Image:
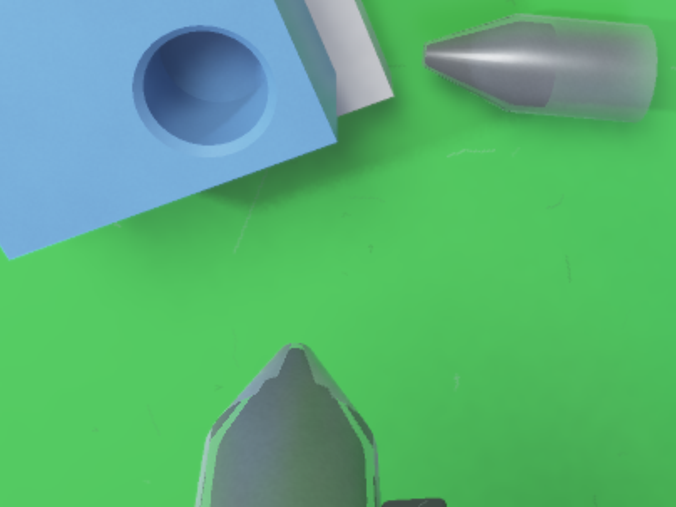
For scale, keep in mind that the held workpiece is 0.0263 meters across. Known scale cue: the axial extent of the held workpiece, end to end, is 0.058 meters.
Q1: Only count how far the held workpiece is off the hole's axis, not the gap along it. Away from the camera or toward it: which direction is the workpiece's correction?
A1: Toward the camera.

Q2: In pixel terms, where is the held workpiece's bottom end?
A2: (295,358)

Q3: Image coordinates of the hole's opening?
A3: (204,93)

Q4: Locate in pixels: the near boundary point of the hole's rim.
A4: (212,35)

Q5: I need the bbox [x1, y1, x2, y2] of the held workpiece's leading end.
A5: [276, 342, 315, 373]

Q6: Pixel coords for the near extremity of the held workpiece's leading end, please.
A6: (298,342)

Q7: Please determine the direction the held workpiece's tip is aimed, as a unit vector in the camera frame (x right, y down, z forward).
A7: [-0.02, -0.42, 0.91]

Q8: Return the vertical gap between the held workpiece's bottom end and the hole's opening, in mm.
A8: 64.6 mm

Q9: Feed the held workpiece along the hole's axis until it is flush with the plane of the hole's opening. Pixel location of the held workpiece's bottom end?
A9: (304,178)

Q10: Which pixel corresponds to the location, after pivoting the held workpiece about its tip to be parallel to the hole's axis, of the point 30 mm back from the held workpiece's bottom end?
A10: (289,490)
